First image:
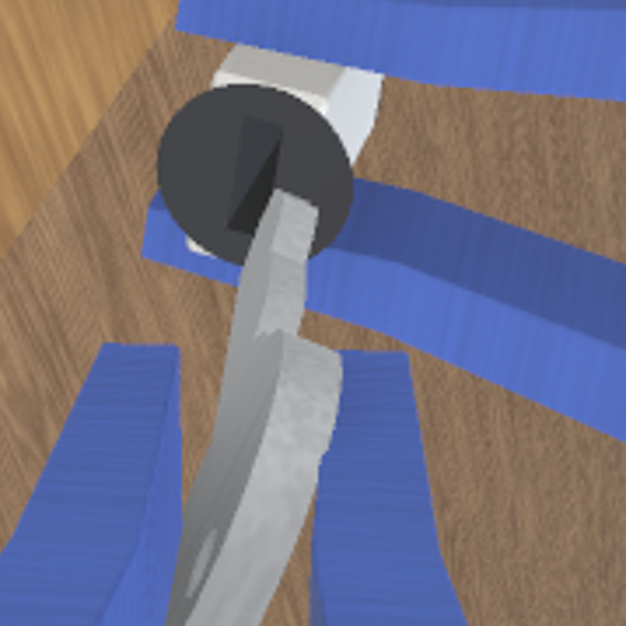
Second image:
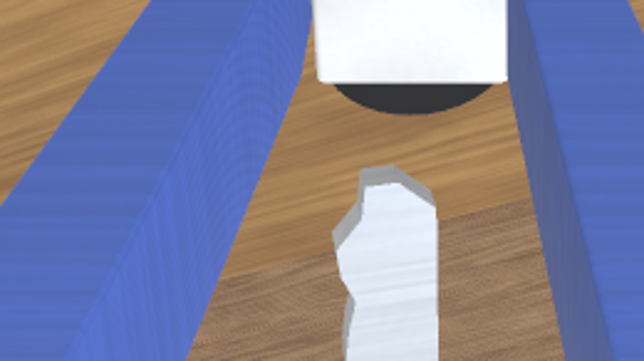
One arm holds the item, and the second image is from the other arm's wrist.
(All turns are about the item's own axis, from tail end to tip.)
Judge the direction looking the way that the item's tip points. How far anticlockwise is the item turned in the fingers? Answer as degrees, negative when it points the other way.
-23
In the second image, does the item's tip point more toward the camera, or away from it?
toward
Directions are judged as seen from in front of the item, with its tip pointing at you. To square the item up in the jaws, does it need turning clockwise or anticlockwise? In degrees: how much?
clockwise, 23 degrees
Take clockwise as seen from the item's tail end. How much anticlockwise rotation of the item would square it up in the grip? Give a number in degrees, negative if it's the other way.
23
